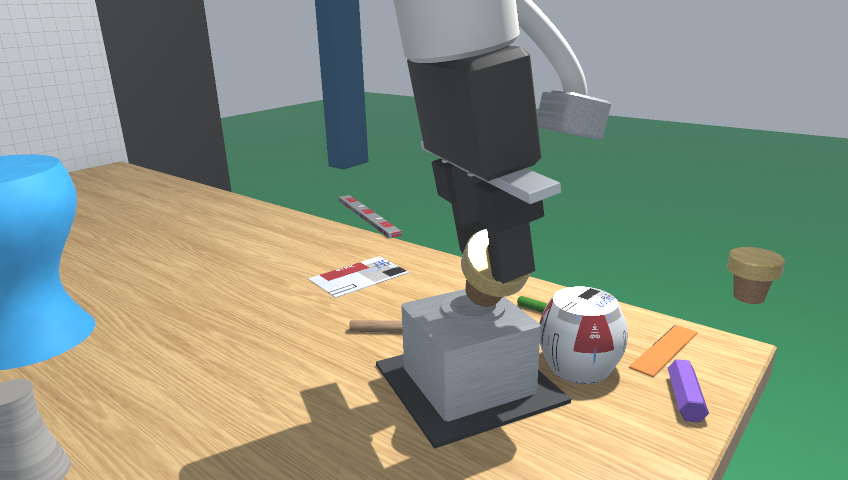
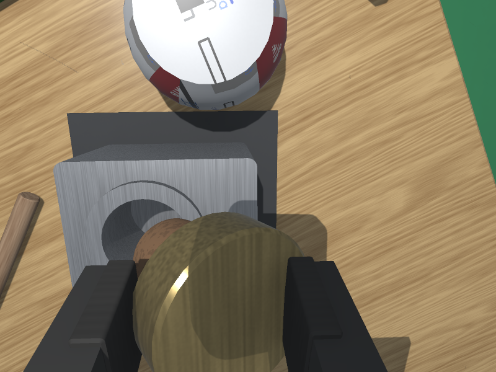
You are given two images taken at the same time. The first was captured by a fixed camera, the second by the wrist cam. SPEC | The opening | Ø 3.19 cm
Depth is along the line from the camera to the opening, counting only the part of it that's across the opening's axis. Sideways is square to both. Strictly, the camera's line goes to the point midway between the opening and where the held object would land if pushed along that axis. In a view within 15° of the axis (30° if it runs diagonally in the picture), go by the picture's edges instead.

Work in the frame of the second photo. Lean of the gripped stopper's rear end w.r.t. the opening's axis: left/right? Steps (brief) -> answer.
Leading end at x=171, y=254
30 mm back along its center line: x=220, y=297
If it were straight, that would be at x=152, y=309
The difference has a component of 58.7 px right
At about 4.04 px/mm, that's 58.7 / 4.04 = 14.5 mm
Its rear end leans asin(14.5 / 30) = 29° that way, so its leading end points left
=> Right

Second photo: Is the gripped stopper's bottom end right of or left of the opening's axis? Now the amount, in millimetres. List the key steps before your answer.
Leading end at x=171, y=254, opening at x=146, y=240
Gap along the axis ≈ 15.6 mm
Pushed straight in, it lands at x=177, y=236
Its miss has a component of 26.8 px right
Scale that way ≈ 2.77 px/mm
Offset = 26.8 / 2.77 = 9.7 mm
=> 9.7 mm right

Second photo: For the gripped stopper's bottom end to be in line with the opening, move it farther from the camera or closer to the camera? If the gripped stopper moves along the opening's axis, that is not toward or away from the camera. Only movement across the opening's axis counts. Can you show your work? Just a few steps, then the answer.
The second photo: leading end at x=171, y=254, opening at x=146, y=240
The first photo: leading end at x=483, y=291, opening at x=473, y=305
Let g be the gap along the axis, d the offset away from the second photo's camera, and s the offset to the right in the second photo
s ≈ 9.7 mm
In the second photo it looks 0.4 mm out along the axis: 0.44 g + 0.9 d - 0.08 s = 0.4
In the first photo it looks 9.4 mm out along the axis: 0.89 g - 0.02 d - 0.46 s = 9.4
Solving: g = 15.4 mm, d = -6.2 mm
=> Farther
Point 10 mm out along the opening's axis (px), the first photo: x=473, y=292
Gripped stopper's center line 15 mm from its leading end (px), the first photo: x=489, y=278
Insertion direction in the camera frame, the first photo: [0.02, 0.93, 0.37]
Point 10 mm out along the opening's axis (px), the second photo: x=139, y=252
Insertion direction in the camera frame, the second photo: [-0.06, -0.26, 0.96]
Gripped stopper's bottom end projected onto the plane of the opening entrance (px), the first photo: x=482, y=311

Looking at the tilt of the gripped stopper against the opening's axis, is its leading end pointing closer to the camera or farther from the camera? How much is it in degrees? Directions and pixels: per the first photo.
29° farther

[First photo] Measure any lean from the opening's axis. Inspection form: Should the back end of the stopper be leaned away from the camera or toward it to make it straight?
The back end should be leaned 29° away from the camera.
